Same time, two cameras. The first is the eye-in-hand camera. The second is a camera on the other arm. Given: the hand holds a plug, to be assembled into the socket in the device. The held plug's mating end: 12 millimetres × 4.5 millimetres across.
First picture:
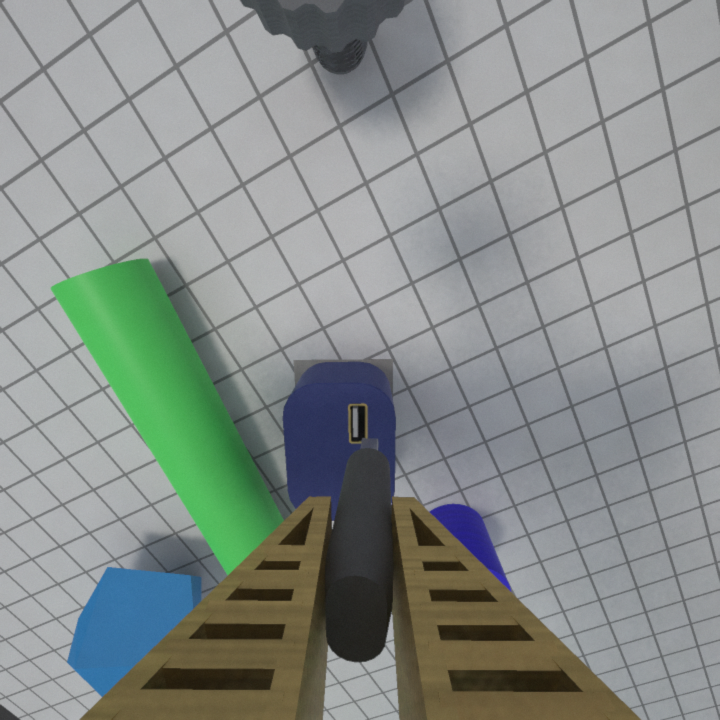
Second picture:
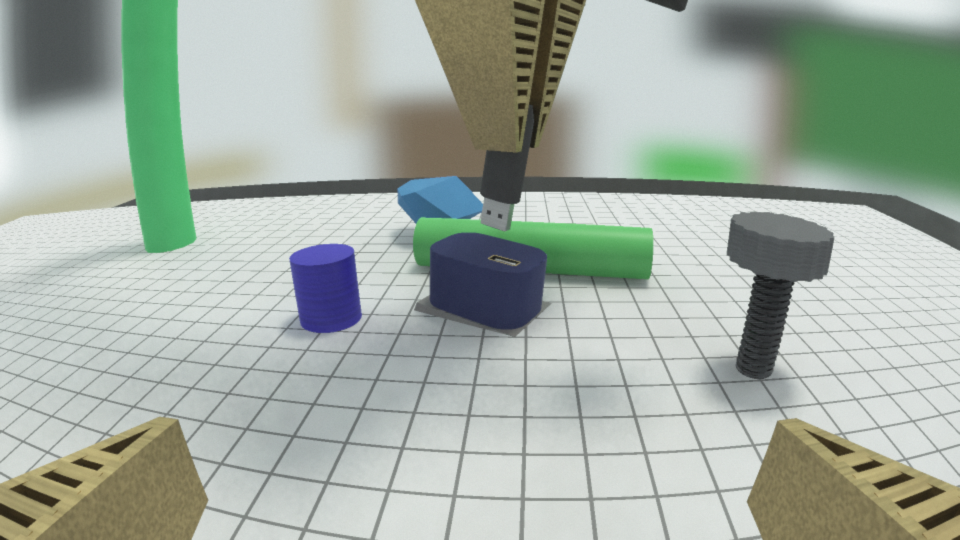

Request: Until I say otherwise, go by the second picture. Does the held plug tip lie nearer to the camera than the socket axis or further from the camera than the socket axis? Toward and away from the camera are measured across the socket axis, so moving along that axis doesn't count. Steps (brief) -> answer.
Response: The second picture: tip at (495, 226), socket at (504, 260)
The first picture: tip at (369, 458), socket at (358, 423)
Let g be the gap along the axis, d the offset away from the second picture's camera, and s the offset to the right in the second picture
s ≈ -4.8 mm
In the second picture it looks 13.5 mm out along the axis: 0.93 g + 0.38 d = 13.5
In the first picture it looks 3.8 mm across the axis (right is positive): -0.85 d - 0.52 s = 3.8
Solving: g = 15.1 mm, d = -1.5 mm
=> Nearer
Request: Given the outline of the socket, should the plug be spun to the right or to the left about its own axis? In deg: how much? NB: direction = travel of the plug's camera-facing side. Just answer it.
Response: Right, 1°
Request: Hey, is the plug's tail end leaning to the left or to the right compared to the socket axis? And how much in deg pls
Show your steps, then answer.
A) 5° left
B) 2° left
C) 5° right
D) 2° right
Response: Tip at (495, 226)
20 mm back along its center line: (502, 179)
If it were straight, that would be at (498, 178)
The difference has a component of 4.6 px to the right
At about 2.53 px/mm, that's 4.6 / 2.53 = 1.8 mm
Its tail end leans asin(1.8 / 20) = 5° that way, so its tip points to the left
=> C
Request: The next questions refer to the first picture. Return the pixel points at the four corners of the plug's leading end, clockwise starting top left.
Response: (361, 437), (378, 438), (377, 479), (361, 478)
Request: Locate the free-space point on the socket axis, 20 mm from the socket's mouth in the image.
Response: (356, 455)
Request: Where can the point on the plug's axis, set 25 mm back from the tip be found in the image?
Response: (365, 511)
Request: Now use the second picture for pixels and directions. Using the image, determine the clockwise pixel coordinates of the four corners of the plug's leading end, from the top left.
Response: (479, 223), (485, 221), (510, 229), (505, 232)
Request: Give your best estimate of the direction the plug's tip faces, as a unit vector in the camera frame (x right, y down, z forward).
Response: [-0.14, 0.91, 0.39]
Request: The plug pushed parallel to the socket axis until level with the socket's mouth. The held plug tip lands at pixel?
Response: (492, 261)
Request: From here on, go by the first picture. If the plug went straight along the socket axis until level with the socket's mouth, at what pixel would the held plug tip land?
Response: (369, 434)
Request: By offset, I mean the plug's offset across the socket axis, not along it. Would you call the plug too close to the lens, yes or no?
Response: No
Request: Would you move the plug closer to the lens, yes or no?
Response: Yes
